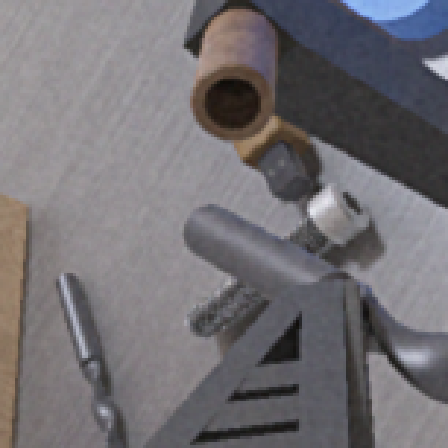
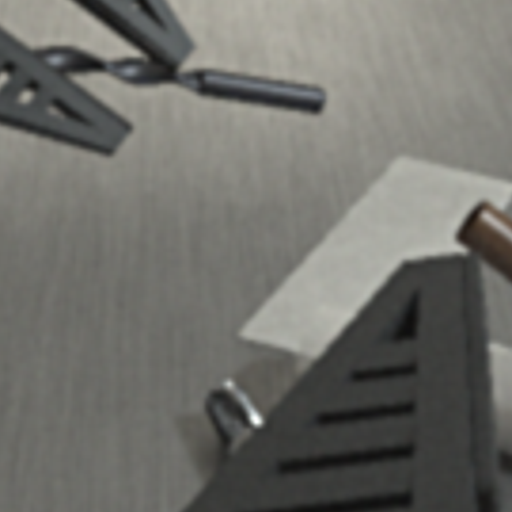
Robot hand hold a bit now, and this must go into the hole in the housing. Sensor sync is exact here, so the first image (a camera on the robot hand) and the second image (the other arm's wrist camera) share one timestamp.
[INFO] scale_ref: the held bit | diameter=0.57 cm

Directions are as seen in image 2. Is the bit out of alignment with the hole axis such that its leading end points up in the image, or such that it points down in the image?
up
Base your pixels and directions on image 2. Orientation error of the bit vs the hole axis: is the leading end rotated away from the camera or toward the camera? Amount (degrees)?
away, 15 degrees
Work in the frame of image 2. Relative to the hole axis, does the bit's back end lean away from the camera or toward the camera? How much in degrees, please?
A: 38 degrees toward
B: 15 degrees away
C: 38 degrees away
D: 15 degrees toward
D
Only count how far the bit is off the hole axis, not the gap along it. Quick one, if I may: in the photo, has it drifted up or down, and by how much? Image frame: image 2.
Up, 0.9 mm
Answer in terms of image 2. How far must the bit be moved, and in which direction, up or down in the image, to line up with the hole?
0.9 mm down
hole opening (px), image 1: x=232, y=103
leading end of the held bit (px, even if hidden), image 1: x=206, y=229
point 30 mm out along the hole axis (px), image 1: x=220, y=190
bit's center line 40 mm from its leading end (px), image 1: x=419, y=350
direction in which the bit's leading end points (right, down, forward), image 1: [-0.54, -0.17, 0.83]
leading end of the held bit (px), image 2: x=322, y=101
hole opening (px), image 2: x=469, y=219
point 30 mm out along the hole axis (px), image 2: x=359, y=135
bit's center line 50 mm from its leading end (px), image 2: x=83, y=63
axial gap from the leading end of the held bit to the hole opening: 40.7 mm
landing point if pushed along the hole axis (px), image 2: x=472, y=216
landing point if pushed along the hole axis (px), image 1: x=225, y=103
